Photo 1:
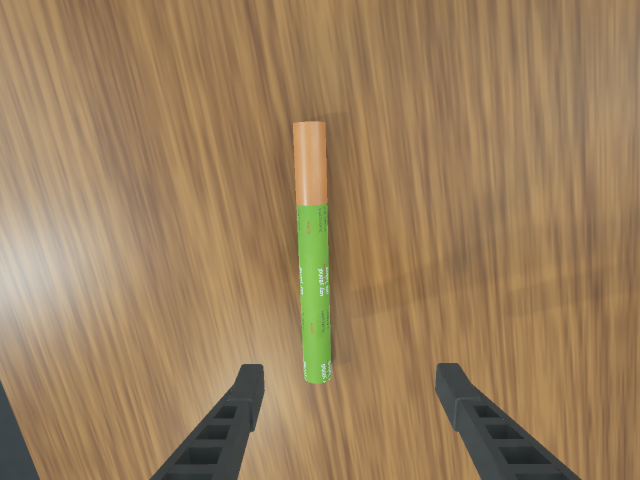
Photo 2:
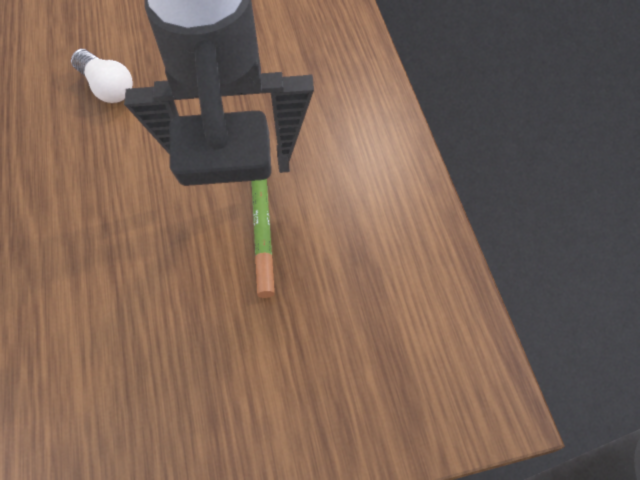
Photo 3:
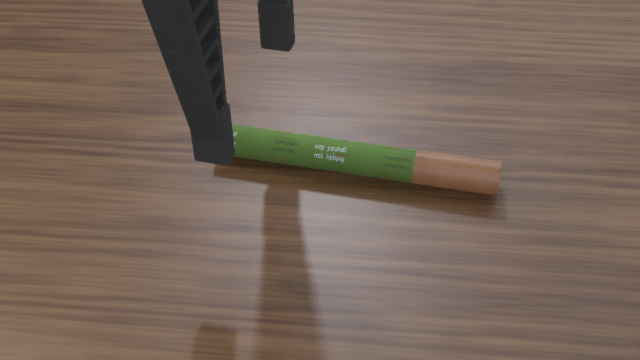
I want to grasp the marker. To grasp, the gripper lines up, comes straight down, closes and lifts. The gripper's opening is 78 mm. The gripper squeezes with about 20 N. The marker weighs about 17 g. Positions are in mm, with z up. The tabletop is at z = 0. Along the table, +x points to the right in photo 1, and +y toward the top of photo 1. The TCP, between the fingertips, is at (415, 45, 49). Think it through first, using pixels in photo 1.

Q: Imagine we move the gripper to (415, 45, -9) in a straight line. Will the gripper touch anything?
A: Path of the gripper's tip: (349, 378) to (343, 322)
Height above the table: 49 mm to -9 mm
After 49 mm, a finger hits the table at (412, 318).
Answer: Yes.
